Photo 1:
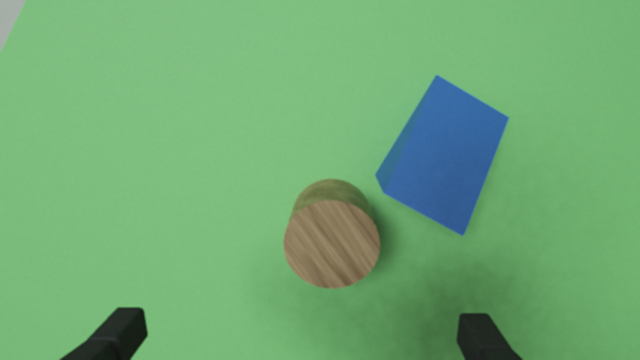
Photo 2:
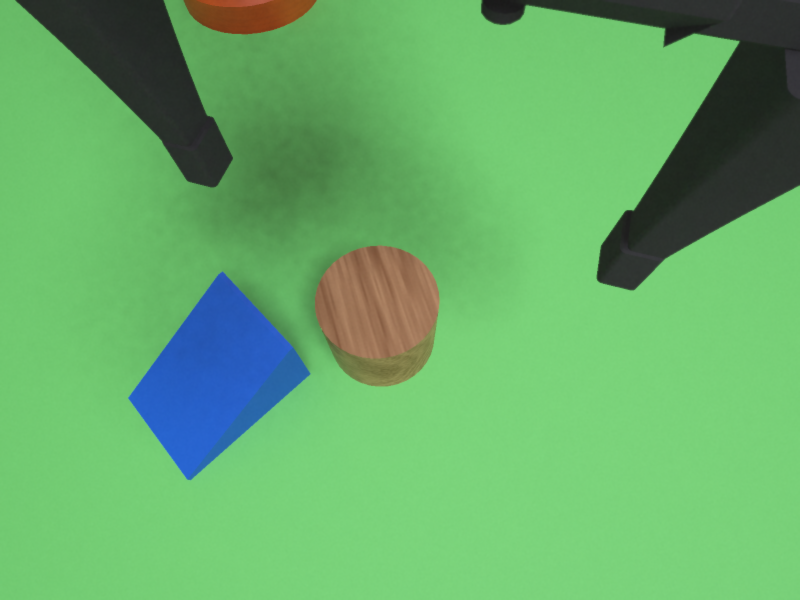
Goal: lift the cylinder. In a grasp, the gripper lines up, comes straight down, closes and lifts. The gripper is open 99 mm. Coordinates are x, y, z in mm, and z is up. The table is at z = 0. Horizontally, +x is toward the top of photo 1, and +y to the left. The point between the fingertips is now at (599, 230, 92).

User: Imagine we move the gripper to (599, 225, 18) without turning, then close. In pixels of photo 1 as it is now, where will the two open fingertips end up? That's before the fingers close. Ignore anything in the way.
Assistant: (227, 228) and (416, 230)

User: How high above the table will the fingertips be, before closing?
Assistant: 18 mm

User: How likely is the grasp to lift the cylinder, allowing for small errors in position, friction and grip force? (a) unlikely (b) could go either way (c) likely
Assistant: c

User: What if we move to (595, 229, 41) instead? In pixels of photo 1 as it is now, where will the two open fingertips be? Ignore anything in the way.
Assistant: (205, 256) and (419, 259)

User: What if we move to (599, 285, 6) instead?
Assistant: (129, 218) and (303, 219)

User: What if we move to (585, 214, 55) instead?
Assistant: (230, 293) and (461, 297)
